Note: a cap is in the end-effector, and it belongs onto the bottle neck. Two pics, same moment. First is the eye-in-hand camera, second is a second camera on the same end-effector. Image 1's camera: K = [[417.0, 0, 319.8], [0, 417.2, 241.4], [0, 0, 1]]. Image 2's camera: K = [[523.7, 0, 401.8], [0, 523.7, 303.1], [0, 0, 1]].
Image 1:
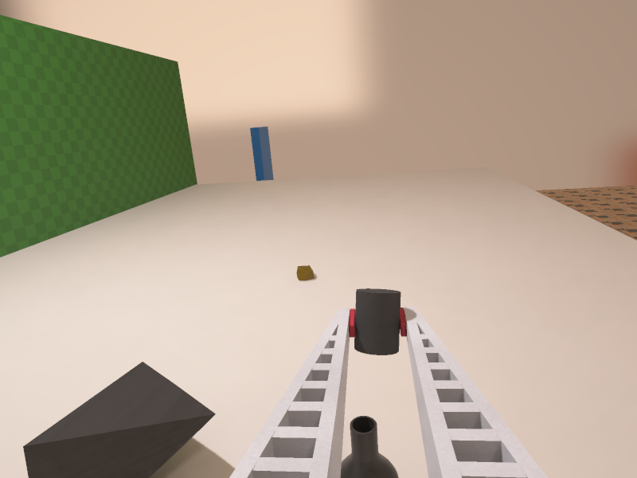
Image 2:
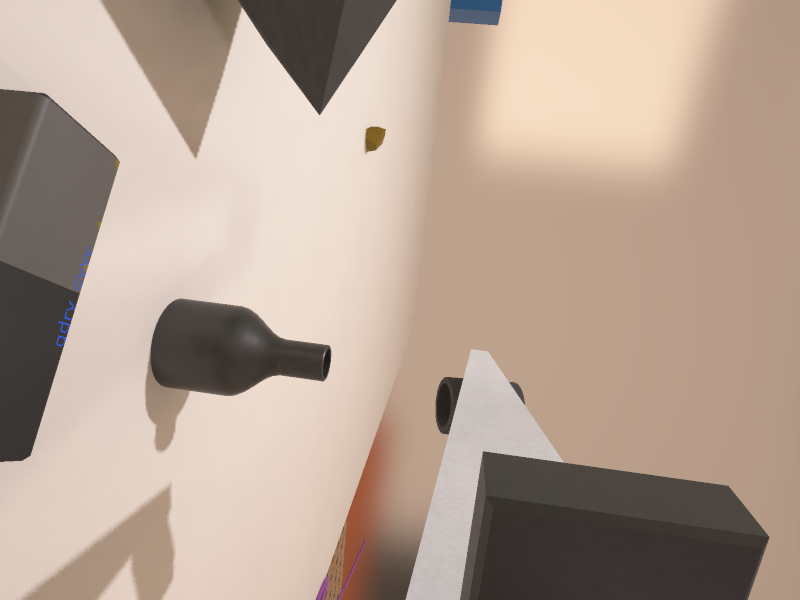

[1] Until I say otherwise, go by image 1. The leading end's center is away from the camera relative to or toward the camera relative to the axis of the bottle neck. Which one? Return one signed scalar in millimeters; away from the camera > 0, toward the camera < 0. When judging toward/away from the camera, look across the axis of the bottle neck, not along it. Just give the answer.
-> -3.6
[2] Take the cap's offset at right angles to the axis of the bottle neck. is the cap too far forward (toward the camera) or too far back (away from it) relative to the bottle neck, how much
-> too far forward, 3.6 mm
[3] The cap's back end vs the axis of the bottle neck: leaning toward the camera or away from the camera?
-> Away
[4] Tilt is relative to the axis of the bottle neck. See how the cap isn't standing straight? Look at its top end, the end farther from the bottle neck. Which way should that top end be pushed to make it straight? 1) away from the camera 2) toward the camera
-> 2
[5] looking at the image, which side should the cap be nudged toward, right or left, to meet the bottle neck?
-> left
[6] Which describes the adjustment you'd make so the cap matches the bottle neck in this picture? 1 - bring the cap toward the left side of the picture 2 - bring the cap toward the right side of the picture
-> 1
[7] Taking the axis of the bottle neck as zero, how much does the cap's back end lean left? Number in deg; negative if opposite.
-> -5
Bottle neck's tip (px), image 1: (363, 424)
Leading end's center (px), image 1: (376, 349)
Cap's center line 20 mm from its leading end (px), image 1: (378, 296)
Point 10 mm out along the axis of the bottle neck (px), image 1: (362, 403)
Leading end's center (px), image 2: (443, 405)
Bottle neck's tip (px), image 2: (326, 363)
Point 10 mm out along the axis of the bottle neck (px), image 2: (359, 367)
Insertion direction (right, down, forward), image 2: [-0.99, -0.12, 0.09]
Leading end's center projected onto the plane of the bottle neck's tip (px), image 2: (322, 388)
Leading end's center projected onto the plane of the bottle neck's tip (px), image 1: (380, 430)
